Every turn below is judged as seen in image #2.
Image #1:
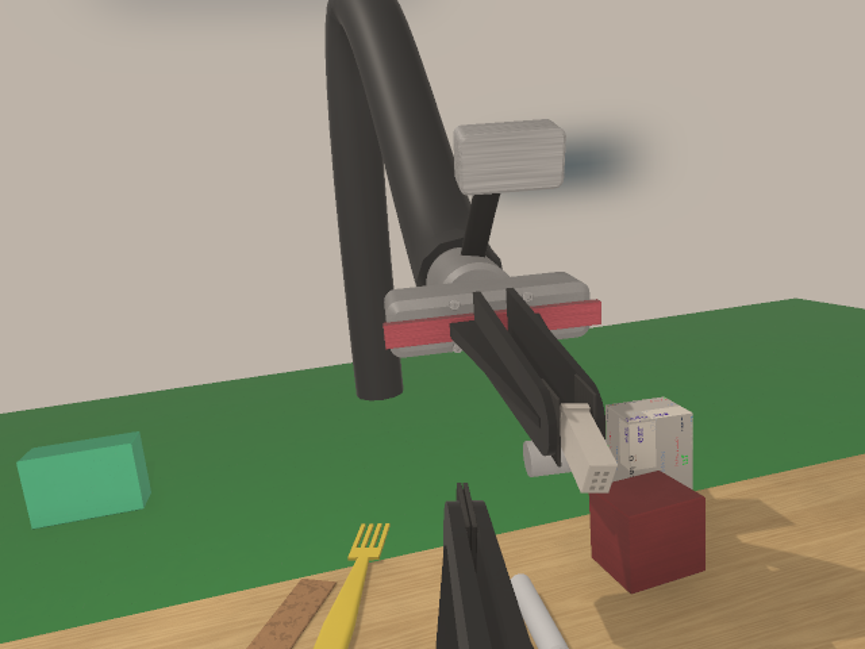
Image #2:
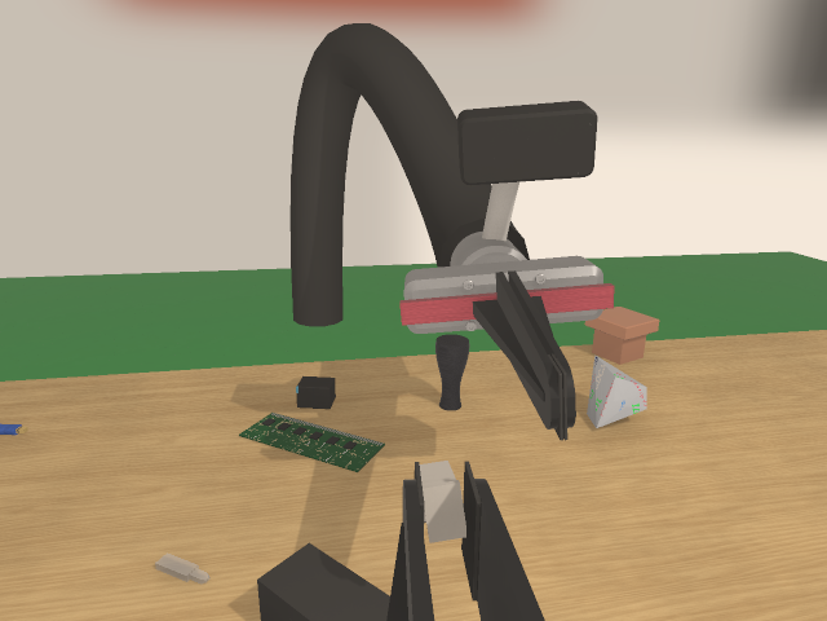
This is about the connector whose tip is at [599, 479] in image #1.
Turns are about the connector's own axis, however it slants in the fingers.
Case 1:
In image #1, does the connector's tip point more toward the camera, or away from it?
Toward
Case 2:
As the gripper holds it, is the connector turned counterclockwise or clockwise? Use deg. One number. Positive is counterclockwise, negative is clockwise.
8
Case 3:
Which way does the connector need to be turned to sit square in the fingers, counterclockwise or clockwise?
Clockwise
